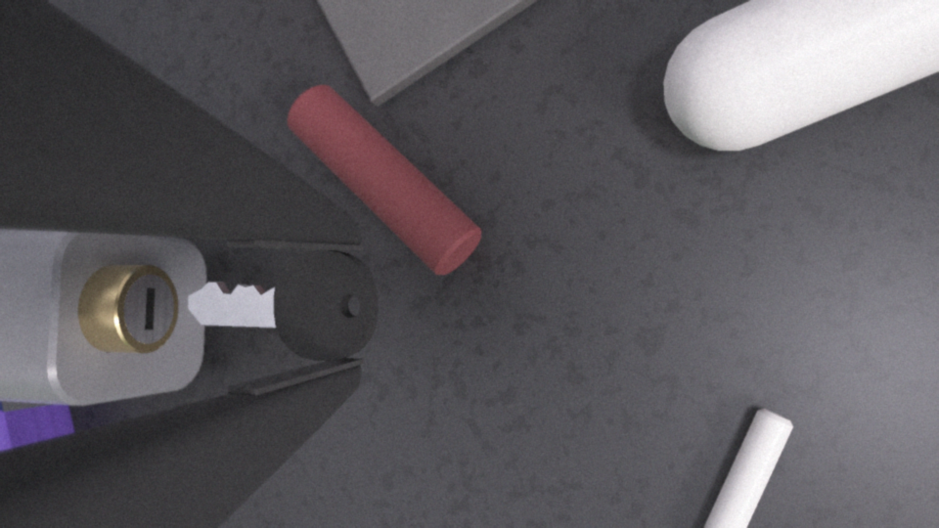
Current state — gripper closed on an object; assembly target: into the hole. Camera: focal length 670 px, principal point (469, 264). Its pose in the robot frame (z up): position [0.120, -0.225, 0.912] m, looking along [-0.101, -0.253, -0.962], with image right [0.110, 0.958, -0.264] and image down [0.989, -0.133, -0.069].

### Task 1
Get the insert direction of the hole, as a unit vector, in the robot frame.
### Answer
[-0.13, -0.99, 0.00]
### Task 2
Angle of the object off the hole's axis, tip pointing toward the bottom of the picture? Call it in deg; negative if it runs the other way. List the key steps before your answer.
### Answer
Tip at (192, 302)
30 mm back along its center line: (331, 305)
If it were straight, that would be at (336, 303)
The difference has a component of 1.6 px toward the bottom of the picture
At about 5.65 px/mm, that's 1.6 / 5.65 = 0.3 mm
Its tail end leans asin(0.3 / 30) = 1° that way, so its tip points toward the top of the picture
So: -1
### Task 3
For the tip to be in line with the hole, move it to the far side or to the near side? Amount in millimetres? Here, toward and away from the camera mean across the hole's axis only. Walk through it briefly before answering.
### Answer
Tip at (192, 302), hole at (149, 309)
Gap along the axis ≈ 15.8 mm
Pushed straight in, it lands at (123, 301)
Its miss has a component of 26.7 px to the near side
Scale that way ≈ 3.67 px/mm
Offset = 26.7 / 3.67 = 7.3 mm
So: Far side, 7.3 mm
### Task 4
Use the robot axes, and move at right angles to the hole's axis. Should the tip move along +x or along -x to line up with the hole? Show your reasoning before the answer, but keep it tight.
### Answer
Move toward the bottom of the picture ≈ 1.5 mm, along [0.99, -0.13, 0.00]
Move to the far side ≈ 7.3 mm, along [0.00, 0.00, -1.00]
x: 1.5 × 0.99 + 7.3 × 0.0 = 1.5 mm
So: +x
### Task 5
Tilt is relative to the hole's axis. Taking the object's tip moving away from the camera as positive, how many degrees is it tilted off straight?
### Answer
3°
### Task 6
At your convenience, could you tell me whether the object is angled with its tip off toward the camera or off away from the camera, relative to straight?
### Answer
Away
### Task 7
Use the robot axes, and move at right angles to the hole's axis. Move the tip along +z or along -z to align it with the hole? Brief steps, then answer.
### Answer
Move toward the bottom of the picture ≈ 1.5 mm, along [0.99, -0.13, 0.00]
Move to the far side ≈ 7.3 mm, along [0.00, 0.00, -1.00]
z: 1.5 × 0.0 + 7.3 × -1.0 = -7.3 mm
So: -z
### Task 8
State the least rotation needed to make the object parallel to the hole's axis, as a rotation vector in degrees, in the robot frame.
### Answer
[-3, 0, 1]
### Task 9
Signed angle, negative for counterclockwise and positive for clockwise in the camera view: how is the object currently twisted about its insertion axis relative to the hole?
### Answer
-4°
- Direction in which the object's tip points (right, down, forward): [-0.95, 0.00, 0.32]
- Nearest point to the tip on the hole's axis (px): (216, 310)
